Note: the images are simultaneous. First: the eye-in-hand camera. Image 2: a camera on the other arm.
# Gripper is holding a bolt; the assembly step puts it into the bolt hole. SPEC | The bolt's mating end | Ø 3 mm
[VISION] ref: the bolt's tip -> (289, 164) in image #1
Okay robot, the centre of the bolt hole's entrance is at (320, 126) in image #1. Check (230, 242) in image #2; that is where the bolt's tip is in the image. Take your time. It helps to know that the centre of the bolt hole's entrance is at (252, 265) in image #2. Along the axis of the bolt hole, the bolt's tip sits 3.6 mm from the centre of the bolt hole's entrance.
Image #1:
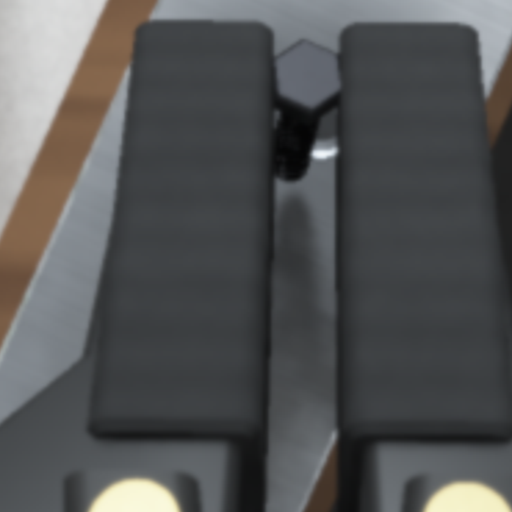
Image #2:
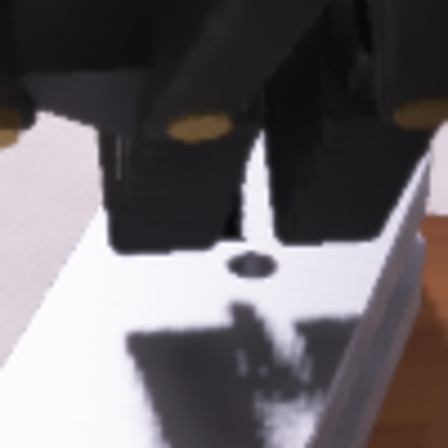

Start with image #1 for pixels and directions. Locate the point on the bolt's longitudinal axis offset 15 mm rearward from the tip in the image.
(305, 87)
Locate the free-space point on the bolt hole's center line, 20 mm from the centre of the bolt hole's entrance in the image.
(323, 187)
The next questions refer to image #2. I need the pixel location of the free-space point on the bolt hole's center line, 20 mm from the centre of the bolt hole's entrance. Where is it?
(260, 49)
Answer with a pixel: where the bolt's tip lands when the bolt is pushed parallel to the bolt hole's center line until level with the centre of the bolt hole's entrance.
(229, 279)
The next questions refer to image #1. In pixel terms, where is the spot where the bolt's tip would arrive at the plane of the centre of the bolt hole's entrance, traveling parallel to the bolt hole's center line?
(290, 153)
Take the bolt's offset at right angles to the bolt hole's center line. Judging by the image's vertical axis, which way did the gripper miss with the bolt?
Down
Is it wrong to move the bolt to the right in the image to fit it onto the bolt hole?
No
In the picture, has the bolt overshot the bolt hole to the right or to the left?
It has overshot to the left.
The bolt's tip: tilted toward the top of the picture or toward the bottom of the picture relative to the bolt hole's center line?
down
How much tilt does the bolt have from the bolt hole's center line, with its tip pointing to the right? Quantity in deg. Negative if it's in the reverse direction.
-4.6
